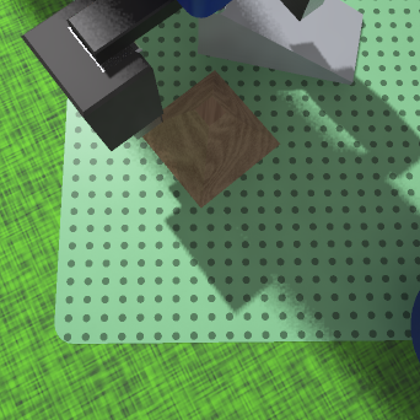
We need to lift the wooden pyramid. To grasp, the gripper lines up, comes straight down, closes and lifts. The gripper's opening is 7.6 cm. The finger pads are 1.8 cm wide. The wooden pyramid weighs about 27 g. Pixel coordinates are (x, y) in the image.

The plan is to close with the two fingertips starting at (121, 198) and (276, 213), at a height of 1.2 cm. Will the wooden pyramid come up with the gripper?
No.
